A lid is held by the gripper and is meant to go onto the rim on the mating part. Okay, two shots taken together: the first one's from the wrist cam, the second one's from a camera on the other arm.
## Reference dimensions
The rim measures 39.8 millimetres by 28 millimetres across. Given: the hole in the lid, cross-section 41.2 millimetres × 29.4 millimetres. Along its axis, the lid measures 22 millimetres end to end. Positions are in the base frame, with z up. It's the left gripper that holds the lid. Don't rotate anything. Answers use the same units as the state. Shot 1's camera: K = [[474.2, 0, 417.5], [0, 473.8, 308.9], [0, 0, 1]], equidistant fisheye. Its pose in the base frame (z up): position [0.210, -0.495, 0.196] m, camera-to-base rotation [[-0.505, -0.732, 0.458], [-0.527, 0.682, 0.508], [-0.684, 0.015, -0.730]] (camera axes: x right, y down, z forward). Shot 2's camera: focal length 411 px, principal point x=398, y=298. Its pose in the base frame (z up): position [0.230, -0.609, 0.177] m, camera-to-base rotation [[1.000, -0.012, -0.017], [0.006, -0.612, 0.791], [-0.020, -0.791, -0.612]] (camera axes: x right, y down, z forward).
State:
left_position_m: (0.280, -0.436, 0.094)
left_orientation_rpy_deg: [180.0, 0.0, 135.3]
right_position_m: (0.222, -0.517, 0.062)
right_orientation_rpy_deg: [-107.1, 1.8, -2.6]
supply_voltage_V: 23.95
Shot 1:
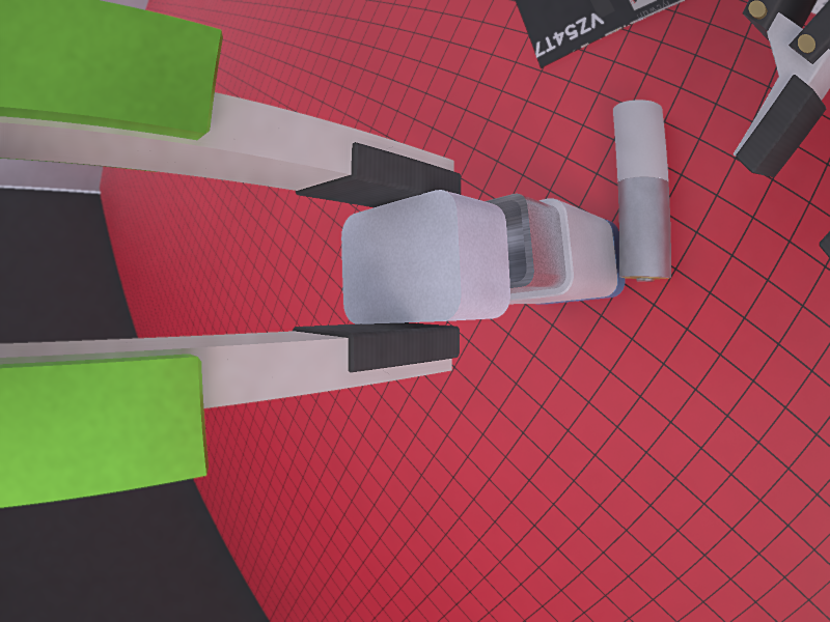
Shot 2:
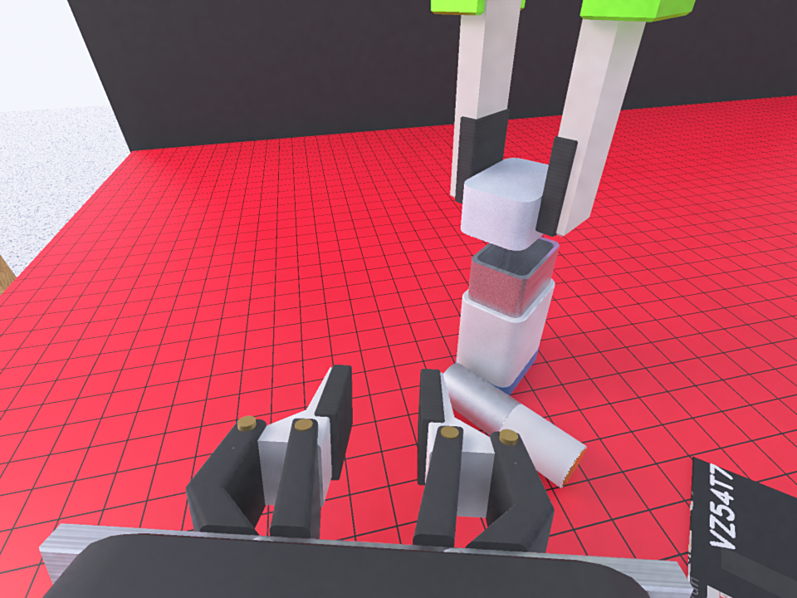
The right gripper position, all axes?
(0.222, -0.517, 0.062)
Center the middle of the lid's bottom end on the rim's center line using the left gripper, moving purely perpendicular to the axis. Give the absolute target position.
(0.283, -0.442, 0.094)
